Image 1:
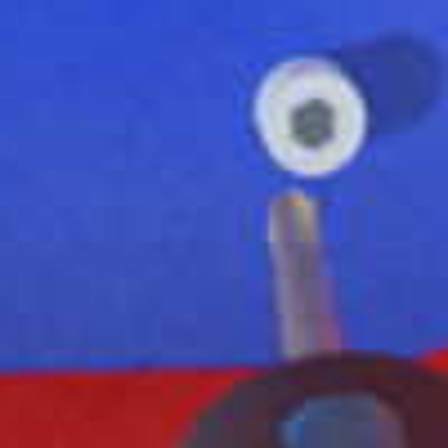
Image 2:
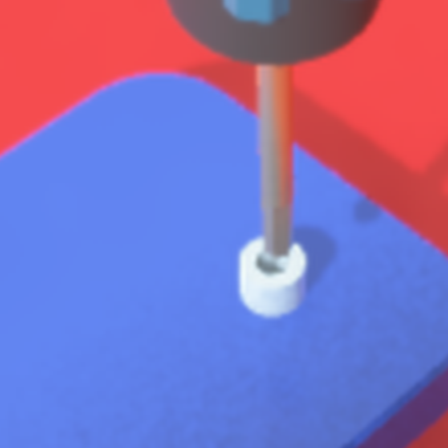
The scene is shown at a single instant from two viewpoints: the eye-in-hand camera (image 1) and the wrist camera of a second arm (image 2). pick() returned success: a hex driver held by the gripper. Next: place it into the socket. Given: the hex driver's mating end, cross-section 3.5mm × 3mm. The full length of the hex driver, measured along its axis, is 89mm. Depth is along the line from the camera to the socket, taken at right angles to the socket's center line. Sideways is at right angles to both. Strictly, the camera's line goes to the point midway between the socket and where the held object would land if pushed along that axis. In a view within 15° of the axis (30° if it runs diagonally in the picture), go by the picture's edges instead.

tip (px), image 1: [291, 210]
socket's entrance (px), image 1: [314, 124]
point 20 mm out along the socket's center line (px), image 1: [356, 205]
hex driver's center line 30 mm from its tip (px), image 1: [321, 404]
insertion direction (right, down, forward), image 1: [-0.04, -0.51, 0.86]
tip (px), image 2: [278, 247]
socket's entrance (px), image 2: [272, 262]
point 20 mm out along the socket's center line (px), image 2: [267, 142]
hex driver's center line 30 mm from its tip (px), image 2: [275, 72]
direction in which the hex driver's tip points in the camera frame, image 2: [-0.05, 0.54, 0.84]
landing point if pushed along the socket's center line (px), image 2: [279, 294]
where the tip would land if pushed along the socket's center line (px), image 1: [277, 177]
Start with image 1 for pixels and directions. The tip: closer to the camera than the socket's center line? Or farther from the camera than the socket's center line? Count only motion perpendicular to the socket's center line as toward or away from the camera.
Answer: farther
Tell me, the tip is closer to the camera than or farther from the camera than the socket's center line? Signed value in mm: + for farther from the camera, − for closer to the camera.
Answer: 2.3
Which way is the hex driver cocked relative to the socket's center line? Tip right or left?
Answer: right
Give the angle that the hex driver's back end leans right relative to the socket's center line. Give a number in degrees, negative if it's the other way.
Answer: -5
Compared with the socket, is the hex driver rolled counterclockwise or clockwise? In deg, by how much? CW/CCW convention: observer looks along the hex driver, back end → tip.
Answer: clockwise, 1°
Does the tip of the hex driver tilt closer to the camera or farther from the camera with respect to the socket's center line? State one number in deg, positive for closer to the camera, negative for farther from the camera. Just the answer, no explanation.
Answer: 2
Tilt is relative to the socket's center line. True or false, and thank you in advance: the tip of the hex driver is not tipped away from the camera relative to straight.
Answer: True
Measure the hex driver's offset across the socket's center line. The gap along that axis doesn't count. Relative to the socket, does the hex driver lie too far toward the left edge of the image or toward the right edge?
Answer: It lies too far toward the left edge.
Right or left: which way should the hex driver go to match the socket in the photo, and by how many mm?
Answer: Right, 4.2 mm
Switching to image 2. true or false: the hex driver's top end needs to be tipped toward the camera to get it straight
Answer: false
